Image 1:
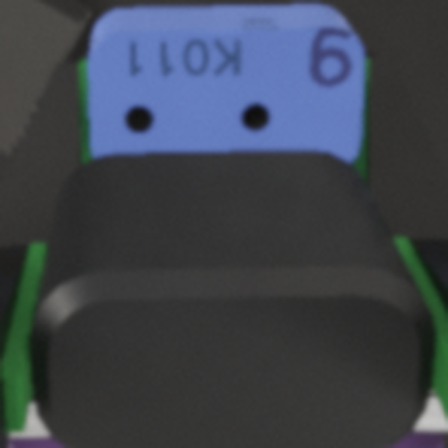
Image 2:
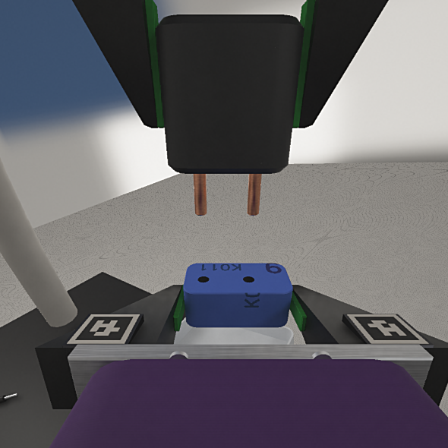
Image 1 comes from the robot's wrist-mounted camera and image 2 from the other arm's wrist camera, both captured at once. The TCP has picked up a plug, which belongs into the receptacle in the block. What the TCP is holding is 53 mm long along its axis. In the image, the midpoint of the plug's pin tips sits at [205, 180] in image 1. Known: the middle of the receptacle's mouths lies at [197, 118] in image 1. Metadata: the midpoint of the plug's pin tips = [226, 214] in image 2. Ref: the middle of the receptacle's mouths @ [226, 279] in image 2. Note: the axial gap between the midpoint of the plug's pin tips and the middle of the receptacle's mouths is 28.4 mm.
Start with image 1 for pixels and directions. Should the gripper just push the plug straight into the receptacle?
Yes. It's lined up and straight, so push it straight in.
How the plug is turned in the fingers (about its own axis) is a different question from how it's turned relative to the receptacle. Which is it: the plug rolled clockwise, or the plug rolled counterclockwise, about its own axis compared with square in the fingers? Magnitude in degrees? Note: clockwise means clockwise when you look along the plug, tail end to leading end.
0°
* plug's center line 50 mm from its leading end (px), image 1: [231, 362]
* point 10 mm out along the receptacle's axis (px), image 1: [200, 138]
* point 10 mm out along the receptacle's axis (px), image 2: [226, 258]
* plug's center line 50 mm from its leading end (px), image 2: [229, 38]
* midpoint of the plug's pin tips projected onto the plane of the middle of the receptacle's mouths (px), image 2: [226, 279]
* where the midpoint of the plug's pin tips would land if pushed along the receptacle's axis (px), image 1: [197, 118]
